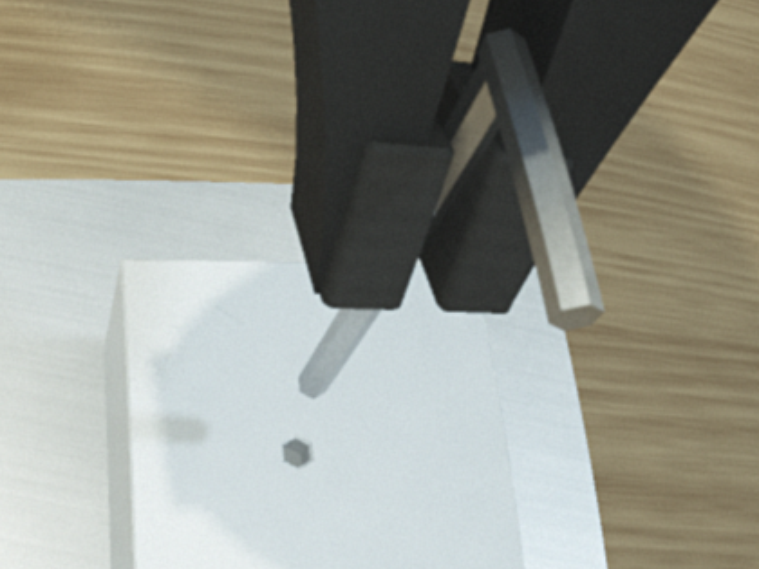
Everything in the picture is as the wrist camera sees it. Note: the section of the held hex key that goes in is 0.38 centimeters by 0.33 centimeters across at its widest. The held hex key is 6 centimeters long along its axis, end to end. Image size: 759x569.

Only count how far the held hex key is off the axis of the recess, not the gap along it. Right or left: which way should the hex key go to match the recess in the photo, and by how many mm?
Right, 2.5 mm
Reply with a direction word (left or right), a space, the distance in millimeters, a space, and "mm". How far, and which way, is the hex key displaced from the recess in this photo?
left 2.5 mm
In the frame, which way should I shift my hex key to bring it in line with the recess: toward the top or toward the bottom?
bottom
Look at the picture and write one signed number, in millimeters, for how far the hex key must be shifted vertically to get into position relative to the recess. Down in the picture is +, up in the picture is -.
+2.5 mm
